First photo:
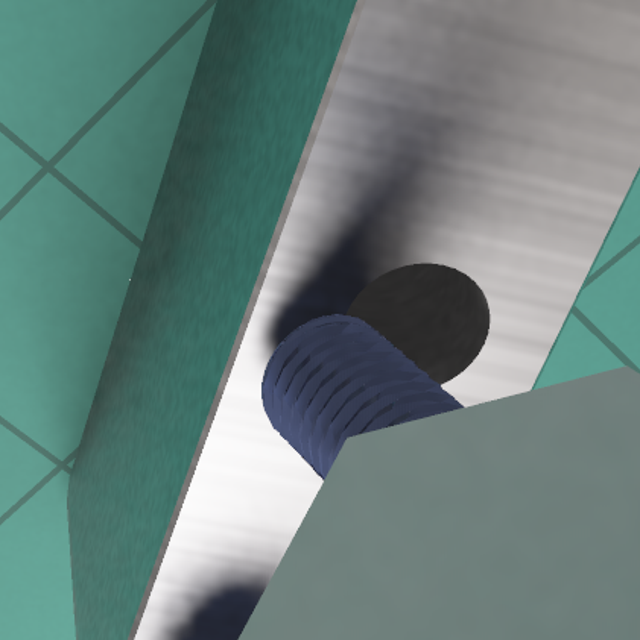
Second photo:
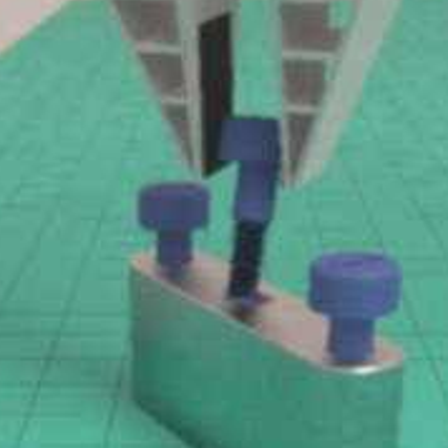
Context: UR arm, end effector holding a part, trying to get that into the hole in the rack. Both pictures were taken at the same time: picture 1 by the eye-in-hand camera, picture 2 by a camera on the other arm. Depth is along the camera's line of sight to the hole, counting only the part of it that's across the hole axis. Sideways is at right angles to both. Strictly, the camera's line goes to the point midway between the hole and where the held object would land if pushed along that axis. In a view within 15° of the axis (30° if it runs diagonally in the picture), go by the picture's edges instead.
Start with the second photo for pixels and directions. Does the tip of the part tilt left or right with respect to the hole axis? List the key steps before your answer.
Tip at (240, 301)
30 mm back along its center line: (258, 169)
If it were straight, that would be at (243, 170)
The difference has a component of 15.1 px right
At about 4.44 px/mm, that's 15.1 / 4.44 = 3.4 mm
Its rear end leans asin(3.4 / 30) = 7° that way, so its tip points left
Answer: left
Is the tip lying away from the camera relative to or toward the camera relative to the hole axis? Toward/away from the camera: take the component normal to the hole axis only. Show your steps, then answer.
The second photo: tip at (240, 301), hole at (252, 299)
The first photo: tip at (323, 377), hole at (415, 329)
Let g be the gap along the axis, d the offset away from the second photo's camera, and s the offset to the right in the second photo
s ≈ -2.7 mm
In the second photo it looks -0.5 mm out along the axis: 0.96 g + 0.29 d = -0.5
In the first photo it looks -7.1 mm across the axis (right is positive): 0.93 d + 0.36 s = -7.1
Solving: g = 1.5 mm, d = -6.6 mm
Answer: toward
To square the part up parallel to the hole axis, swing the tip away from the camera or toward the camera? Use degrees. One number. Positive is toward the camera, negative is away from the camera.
-15
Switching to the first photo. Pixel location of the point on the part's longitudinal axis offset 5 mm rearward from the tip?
(354, 407)
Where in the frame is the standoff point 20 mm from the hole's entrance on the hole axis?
(481, 498)
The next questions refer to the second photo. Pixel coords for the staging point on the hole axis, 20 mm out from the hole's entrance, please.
(254, 215)
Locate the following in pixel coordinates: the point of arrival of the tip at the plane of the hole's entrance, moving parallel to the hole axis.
(240, 307)
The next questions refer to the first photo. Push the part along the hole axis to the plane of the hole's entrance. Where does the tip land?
(319, 366)
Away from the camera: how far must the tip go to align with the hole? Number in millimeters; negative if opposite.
-0.2
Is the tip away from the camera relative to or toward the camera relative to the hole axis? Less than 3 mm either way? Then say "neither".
neither
